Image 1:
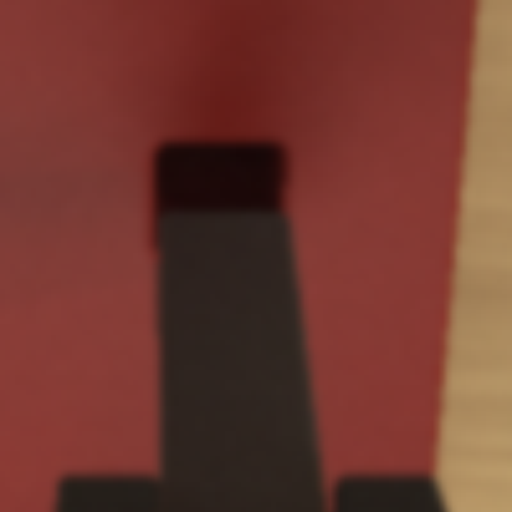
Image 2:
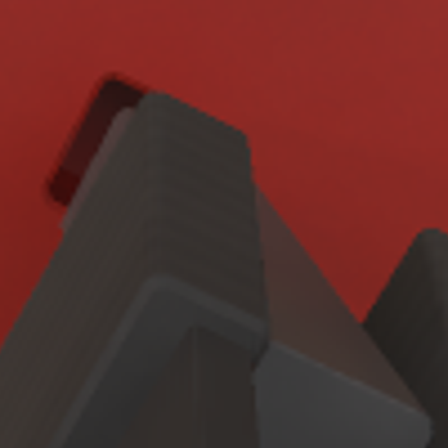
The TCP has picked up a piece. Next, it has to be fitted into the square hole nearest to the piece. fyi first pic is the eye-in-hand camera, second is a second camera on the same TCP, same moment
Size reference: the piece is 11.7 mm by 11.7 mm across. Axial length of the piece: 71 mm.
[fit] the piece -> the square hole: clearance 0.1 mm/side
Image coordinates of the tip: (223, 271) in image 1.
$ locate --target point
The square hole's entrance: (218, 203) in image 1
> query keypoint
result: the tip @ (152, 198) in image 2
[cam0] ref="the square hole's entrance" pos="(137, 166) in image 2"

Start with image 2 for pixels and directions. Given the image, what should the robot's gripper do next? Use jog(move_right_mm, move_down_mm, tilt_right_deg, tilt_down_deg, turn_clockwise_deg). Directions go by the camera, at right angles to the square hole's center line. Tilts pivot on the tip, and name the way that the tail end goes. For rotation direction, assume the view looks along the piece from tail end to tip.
jog(0.1, 0.0, 0, 0, 0)
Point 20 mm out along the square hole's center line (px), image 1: (225, 308)
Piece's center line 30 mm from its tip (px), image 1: (236, 457)
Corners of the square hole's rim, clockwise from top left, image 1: (154, 145), (284, 145), (280, 260), (154, 260)
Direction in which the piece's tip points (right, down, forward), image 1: [0.00, -0.55, 0.84]
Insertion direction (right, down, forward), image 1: [0.00, -0.55, 0.84]
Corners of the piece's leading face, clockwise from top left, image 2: (122, 102), (249, 166), (183, 292), (55, 230)
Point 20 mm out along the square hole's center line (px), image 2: (163, 215)
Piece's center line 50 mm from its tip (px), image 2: (239, 364)
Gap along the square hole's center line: 13.3 mm
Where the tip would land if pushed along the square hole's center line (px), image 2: (136, 166)
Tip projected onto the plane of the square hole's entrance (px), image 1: (219, 203)
